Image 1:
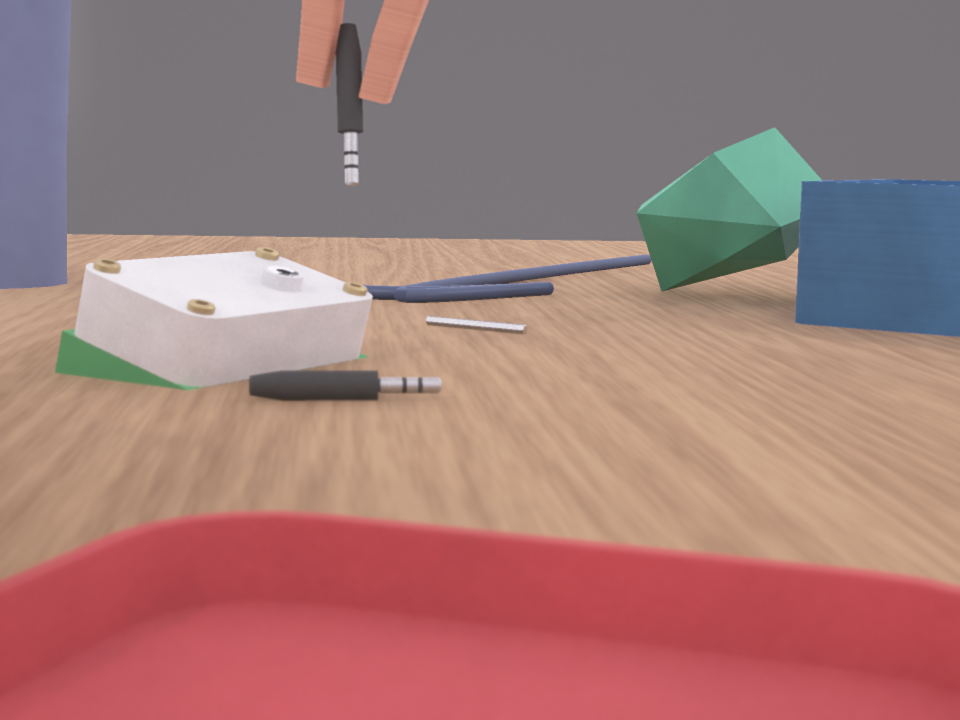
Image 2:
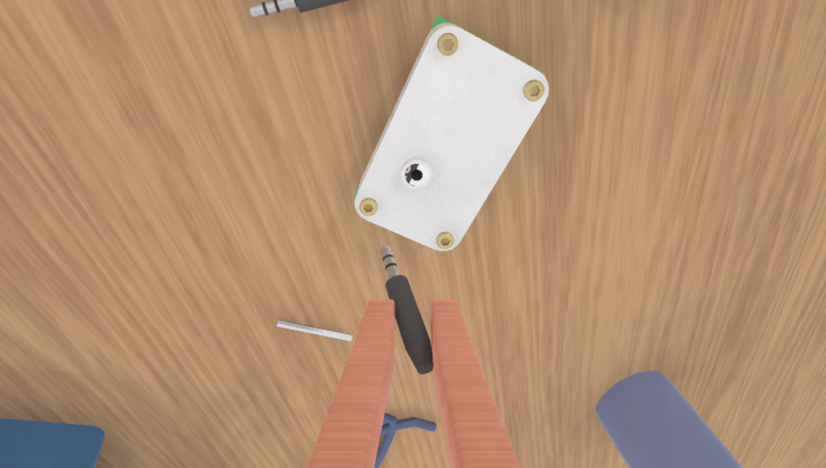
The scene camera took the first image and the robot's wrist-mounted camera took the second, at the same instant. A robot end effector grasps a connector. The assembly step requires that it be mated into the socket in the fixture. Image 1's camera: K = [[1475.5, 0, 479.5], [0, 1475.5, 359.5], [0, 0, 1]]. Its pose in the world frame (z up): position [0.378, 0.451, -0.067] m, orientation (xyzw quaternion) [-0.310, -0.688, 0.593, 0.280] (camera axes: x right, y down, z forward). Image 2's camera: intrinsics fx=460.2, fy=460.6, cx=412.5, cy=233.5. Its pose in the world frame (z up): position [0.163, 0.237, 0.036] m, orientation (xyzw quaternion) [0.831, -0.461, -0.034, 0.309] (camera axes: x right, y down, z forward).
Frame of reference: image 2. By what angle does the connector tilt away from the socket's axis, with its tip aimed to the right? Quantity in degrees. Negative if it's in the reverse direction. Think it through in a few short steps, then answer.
Tip at [384, 248]
30 mm back along its center line: [412, 328]
If it were straight, that would be at [378, 308]
The difference has a component of 35.4 px to the right
At about 3.94 px/mm, that's 35.4 / 3.94 = 9.0 mm
Its tail end leans asin(9.0 / 30) = 17° that way, so its tip points to the left
So: -17

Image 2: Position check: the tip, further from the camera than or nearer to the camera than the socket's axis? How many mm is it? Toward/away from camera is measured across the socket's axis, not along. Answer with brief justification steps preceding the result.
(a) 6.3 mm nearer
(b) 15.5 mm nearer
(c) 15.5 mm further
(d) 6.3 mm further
Image 2: tip at [384, 248], socket at [416, 175]
Image 1: tip at [351, 185], socket at [283, 271]
Let g be the gap along the axis, d the offset away from image 2's camera, and s the offset to the right in image 2
s ≈ -9.0 mm
In image 2 it looks 22.0 mm out along the axis: 0.35 g + 0.94 d + 0.08 s = 22.0
In image 1 it looks 25.6 mm out along the axis: 0.97 g + 0.23 d + 0.06 s = 25.6
Solving: g = 23.3 mm, d = 15.5 mm
So: c

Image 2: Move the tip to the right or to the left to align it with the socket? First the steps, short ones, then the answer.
Tip at [384, 248], socket at [416, 175]
Gap along the axis ≈ 23.1 mm
Pushed straight in, it lands at [388, 216]
Its miss has a component of 26.3 px to the left
Scale that way ≈ 2.93 px/mm
Offset = 26.3 / 2.93 = 9.0 mm
So: Right

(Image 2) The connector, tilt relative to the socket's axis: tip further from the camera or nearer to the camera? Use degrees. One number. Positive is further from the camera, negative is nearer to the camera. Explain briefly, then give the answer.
If it were straight, the connector would be seen about 30° from end-on
It's seen about 47° from end-on
Its tail end leans 47 - 30 = 17° further from the camera, so its tip points nearer to the camera
So: -17
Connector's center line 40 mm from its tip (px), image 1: [347, 32]
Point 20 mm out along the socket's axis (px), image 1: [299, 195]
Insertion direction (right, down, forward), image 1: [-0.23, 0.94, 0.27]
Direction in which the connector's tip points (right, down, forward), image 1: [0.03, 1.00, -0.04]
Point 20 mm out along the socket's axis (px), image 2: [417, 198]
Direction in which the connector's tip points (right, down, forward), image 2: [-0.28, -0.67, 0.68]
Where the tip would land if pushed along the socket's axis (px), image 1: [333, 270]

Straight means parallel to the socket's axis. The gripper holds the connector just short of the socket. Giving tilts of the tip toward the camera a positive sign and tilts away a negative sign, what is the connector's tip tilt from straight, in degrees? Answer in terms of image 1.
+20°

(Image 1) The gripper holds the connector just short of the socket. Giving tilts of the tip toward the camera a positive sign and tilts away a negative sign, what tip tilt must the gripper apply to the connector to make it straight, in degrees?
-20°
